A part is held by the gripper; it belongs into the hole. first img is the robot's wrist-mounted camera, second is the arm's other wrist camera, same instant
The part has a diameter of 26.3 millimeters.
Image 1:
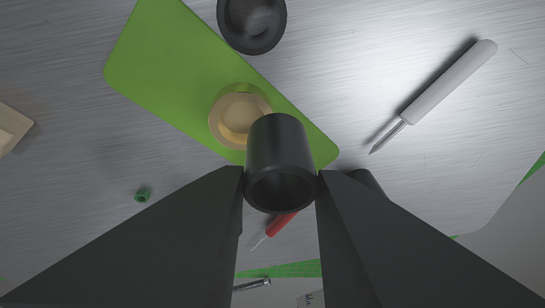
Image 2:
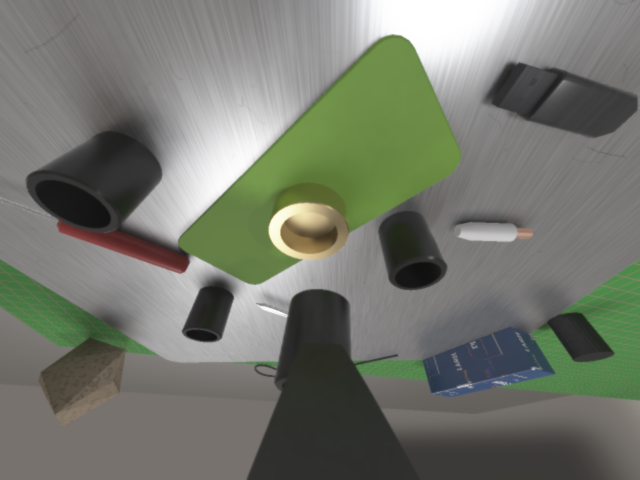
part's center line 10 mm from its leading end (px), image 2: [318, 329]

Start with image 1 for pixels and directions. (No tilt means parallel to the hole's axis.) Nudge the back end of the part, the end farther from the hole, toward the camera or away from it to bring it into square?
Toward the camera

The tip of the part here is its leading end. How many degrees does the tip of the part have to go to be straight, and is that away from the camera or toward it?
4°, away from the camera
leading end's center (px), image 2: [320, 307]

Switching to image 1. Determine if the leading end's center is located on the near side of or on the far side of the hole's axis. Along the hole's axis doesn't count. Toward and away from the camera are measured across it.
near side

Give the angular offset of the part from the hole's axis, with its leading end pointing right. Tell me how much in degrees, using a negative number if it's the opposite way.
4

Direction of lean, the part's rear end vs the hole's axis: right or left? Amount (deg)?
left, 4°
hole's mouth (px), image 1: [242, 124]
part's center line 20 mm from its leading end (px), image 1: [279, 170]
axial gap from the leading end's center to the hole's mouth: 28 mm
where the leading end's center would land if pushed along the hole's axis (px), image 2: [320, 258]
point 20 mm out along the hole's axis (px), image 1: [241, 144]
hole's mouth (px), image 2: [308, 235]
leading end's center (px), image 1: [276, 138]
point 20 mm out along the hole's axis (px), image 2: [306, 269]
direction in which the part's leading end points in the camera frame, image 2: [0.07, -0.67, 0.74]
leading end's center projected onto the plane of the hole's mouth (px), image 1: [271, 111]
